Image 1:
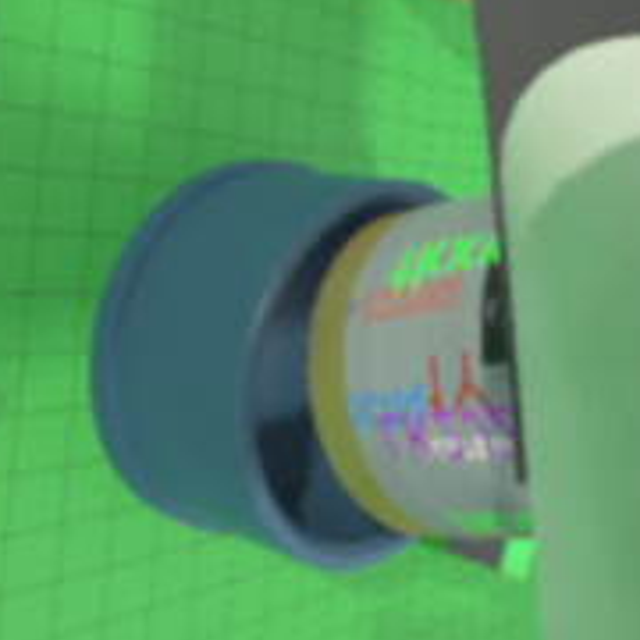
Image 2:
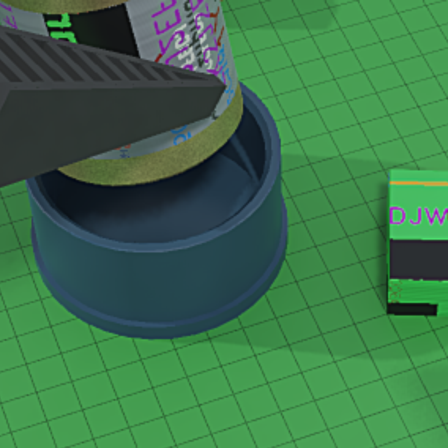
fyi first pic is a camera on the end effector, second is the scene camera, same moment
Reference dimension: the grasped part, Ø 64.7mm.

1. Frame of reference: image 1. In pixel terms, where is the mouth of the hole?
x=391, y=373

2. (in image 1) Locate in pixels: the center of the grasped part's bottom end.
x=424, y=369

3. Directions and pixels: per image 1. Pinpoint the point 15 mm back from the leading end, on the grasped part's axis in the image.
x=479, y=364

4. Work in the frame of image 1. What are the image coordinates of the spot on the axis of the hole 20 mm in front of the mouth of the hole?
x=467, y=390

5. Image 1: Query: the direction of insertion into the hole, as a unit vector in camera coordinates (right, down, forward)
[-0.80, -0.08, 0.59]

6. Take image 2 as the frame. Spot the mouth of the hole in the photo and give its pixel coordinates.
x=152, y=150

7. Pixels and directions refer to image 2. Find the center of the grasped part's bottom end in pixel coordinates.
x=144, y=125

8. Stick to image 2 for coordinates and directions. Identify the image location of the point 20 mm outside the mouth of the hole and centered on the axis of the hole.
x=147, y=107

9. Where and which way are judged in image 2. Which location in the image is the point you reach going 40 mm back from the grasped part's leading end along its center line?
x=113, y=18

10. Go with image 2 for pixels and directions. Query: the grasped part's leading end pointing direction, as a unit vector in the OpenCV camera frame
[0.14, 0.71, 0.69]

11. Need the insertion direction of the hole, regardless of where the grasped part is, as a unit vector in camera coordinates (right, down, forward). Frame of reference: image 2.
[-0.03, 0.56, 0.83]

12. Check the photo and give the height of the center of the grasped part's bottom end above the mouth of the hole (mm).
10 mm

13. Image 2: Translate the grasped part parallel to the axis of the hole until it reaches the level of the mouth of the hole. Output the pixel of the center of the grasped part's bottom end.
x=146, y=145

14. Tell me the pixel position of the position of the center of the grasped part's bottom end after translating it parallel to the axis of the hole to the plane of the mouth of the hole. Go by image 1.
x=389, y=361

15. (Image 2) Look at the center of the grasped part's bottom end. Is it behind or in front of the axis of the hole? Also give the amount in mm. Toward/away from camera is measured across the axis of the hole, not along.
Behind, 2 mm

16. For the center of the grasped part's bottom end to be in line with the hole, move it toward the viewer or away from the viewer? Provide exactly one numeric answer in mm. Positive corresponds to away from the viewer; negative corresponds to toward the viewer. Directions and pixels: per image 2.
-2

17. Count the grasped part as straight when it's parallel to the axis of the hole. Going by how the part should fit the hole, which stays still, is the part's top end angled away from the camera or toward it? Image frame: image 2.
The top end is angled 13 degrees away from the camera.

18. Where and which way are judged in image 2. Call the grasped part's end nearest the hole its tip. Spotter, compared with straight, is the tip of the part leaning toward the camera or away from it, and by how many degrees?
Toward the camera, 13°

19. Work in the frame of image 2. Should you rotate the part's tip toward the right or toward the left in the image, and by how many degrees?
Toward the left, 8°

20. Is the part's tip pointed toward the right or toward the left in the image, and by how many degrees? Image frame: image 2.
Toward the right, 8°
